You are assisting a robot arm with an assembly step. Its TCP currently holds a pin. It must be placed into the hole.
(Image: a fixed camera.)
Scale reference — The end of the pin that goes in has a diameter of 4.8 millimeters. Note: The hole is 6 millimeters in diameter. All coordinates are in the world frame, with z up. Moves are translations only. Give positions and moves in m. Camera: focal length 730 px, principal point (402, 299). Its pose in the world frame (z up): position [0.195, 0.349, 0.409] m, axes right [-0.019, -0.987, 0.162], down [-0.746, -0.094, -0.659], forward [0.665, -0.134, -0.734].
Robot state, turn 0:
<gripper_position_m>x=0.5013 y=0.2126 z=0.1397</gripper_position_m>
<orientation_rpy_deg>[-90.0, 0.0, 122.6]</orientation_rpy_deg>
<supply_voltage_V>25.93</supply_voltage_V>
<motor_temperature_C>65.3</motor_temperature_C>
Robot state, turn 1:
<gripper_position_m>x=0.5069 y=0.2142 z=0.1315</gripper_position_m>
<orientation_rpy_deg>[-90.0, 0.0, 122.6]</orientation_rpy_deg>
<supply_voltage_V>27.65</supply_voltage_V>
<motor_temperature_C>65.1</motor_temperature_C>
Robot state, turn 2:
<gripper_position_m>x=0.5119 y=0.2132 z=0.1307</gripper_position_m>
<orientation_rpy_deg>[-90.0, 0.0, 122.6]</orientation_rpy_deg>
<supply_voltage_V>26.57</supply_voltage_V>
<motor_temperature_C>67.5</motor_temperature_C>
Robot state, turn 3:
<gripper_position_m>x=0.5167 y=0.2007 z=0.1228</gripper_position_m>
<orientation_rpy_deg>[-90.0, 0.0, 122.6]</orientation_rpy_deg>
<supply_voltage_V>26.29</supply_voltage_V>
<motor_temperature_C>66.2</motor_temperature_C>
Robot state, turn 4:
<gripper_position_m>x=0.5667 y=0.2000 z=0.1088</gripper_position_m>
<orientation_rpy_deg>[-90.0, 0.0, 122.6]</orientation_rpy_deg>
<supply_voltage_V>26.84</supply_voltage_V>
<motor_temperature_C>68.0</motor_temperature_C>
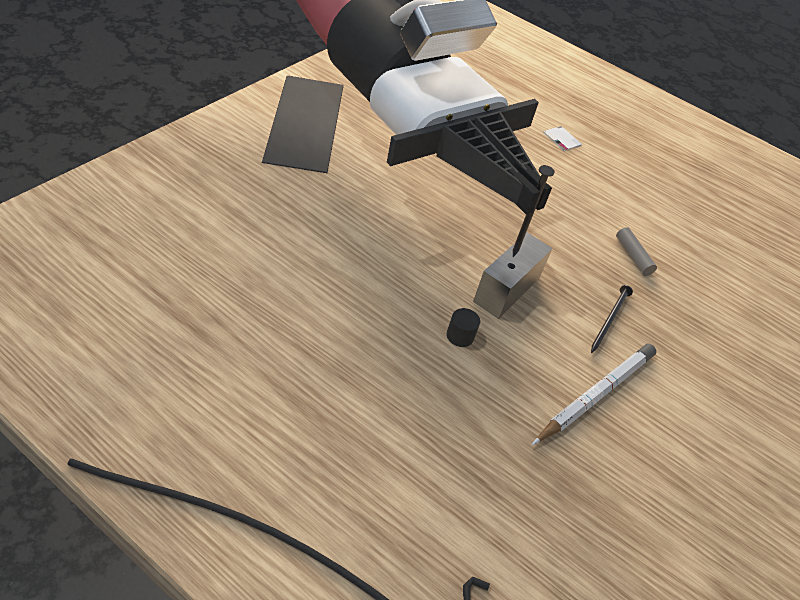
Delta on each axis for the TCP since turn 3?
x=0.0500 y=-0.0007 z=-0.0140
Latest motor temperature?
68.0 C
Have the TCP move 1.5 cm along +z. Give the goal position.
x=0.5667 y=0.2000 z=0.1238
